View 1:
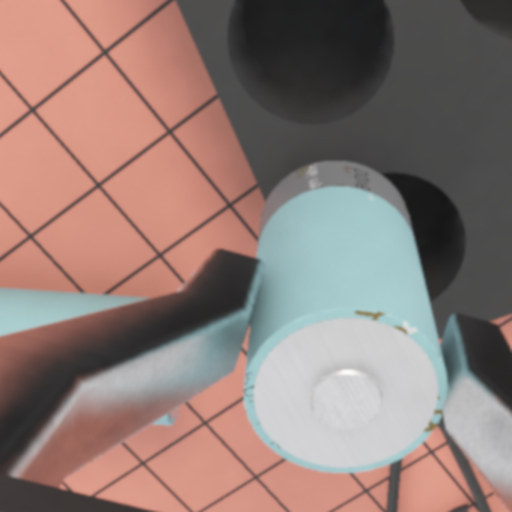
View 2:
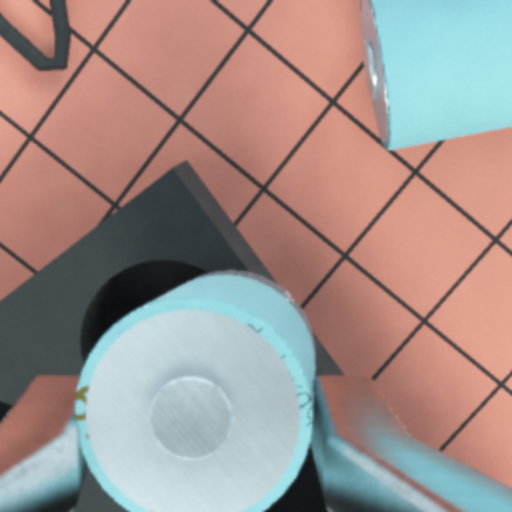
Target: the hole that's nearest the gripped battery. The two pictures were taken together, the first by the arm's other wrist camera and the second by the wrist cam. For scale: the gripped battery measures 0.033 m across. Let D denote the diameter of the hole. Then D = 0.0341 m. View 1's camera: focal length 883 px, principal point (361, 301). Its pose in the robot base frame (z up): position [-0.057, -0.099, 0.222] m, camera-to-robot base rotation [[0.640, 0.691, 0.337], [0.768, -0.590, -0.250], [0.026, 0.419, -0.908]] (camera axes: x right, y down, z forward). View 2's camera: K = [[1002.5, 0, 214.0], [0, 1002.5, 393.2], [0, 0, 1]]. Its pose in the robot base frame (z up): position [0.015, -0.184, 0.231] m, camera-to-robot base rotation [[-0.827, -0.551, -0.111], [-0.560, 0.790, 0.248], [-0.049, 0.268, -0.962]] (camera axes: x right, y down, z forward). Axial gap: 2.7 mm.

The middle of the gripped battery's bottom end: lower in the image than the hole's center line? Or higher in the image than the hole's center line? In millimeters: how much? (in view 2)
lower, 1 mm
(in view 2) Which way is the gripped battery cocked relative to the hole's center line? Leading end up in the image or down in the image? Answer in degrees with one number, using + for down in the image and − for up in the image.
5
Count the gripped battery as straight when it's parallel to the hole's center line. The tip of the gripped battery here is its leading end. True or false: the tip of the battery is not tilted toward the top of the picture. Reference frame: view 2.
True
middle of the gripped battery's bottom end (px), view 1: (334, 230)
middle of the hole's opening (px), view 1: (390, 245)
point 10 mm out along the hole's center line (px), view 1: (393, 262)
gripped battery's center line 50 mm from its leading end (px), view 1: (343, 358)
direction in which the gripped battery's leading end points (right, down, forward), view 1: [-0.06, -0.51, 0.86]
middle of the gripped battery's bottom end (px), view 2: (231, 354)
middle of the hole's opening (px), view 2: (164, 345)
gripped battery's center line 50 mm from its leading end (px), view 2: (201, 402)
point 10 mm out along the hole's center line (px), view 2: (159, 356)
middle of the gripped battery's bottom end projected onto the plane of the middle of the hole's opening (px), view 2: (231, 351)
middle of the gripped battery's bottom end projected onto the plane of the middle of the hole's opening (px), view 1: (334, 226)
